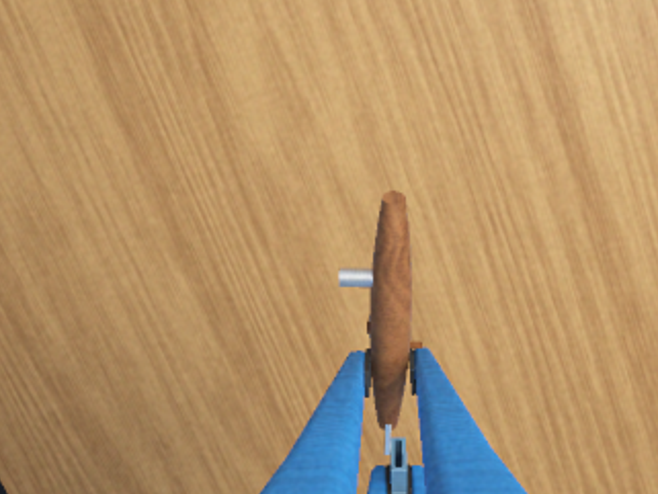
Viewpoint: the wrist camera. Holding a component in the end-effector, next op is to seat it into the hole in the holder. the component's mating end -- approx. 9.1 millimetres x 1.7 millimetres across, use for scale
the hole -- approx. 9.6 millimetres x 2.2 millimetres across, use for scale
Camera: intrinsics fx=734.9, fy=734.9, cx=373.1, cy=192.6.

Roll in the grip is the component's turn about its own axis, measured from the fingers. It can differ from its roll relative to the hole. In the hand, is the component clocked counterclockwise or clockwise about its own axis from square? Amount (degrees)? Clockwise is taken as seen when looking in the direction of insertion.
0°
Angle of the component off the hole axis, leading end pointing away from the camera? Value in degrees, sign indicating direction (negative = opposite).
-7
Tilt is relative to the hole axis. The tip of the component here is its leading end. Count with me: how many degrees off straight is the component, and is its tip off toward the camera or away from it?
7 degrees, toward the camera.
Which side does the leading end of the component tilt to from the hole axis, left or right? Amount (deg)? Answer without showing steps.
left, 2°
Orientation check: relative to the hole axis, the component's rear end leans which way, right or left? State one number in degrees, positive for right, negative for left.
2
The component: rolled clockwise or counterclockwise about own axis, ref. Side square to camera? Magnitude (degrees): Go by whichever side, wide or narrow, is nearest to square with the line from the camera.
counterclockwise, 2°
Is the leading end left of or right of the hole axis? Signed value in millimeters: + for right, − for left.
-3.2
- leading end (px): (387, 443)
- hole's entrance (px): (398, 453)
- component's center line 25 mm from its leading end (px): (388, 374)
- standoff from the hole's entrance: 4.1 mm
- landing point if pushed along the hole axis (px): (387, 453)
